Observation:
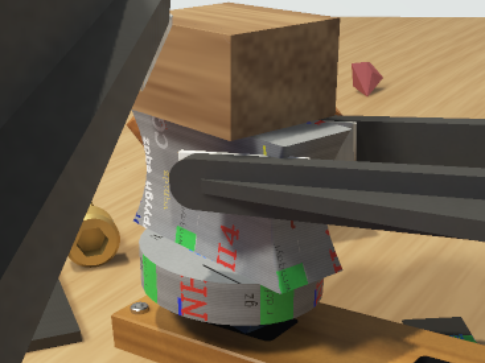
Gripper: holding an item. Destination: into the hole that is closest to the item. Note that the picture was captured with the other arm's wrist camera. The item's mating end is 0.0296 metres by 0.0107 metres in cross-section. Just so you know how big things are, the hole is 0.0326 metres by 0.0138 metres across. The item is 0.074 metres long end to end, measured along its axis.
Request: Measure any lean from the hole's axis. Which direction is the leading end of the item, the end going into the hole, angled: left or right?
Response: left

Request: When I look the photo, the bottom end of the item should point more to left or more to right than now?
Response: right

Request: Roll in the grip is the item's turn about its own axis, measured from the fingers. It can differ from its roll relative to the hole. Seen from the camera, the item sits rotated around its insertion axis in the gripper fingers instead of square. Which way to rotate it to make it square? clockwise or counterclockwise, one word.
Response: counterclockwise

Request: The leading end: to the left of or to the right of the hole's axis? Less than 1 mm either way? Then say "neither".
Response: neither

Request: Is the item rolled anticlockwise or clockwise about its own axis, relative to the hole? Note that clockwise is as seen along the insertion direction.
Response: clockwise

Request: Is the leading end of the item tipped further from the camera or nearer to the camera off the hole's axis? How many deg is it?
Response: further, 1°

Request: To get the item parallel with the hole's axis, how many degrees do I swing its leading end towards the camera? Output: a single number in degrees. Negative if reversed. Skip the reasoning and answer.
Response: 1

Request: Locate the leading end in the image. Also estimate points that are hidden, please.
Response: [230, 313]

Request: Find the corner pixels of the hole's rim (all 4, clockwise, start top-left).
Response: [167, 311], [199, 292], [300, 320], [269, 342]

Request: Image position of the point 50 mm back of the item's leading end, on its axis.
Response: [229, 122]

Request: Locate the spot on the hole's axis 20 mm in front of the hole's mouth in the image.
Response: [228, 243]

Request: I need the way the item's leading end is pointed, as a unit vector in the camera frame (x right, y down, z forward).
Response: [0.03, 0.90, 0.43]

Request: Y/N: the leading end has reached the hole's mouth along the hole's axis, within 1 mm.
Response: yes

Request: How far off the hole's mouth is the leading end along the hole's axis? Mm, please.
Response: 0.7 mm

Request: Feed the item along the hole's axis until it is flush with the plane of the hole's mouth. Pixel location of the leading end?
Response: [230, 316]

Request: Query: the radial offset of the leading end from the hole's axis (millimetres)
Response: 0.6 mm
